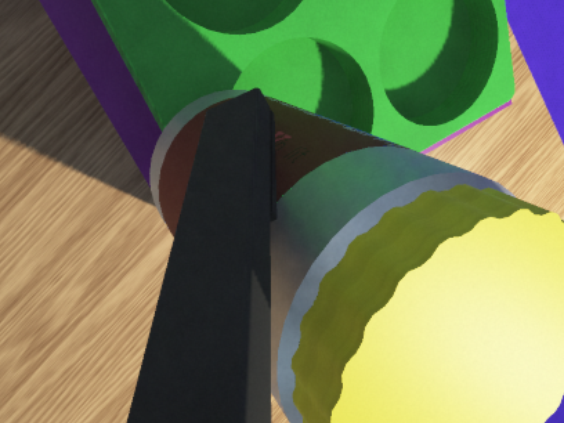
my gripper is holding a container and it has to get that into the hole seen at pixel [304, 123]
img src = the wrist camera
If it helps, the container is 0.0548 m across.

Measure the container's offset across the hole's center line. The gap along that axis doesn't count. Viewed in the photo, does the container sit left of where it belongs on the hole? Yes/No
Yes
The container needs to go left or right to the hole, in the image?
Right
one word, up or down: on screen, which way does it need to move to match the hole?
up
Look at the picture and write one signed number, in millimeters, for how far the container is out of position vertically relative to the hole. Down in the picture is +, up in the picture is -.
+13 mm
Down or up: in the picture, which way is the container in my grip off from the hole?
down
